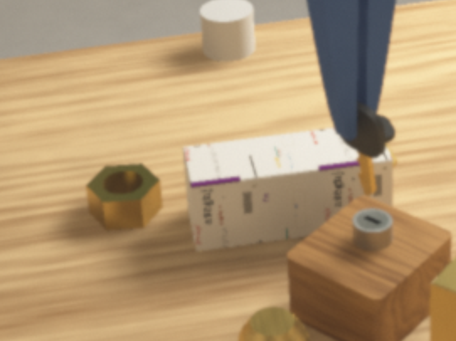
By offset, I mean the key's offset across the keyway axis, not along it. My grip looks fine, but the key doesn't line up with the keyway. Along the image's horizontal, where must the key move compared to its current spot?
To the right of it.
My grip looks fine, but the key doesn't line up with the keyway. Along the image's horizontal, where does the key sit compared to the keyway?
To the left of it.
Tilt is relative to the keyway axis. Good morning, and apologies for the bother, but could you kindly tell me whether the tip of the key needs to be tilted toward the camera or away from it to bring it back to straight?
Toward
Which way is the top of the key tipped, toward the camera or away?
toward
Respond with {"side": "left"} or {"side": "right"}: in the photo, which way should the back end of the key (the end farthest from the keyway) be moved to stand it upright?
{"side": "right"}
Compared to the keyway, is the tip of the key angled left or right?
Right.
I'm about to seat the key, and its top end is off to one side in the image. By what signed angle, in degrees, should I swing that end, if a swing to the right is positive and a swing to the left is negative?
4.8°
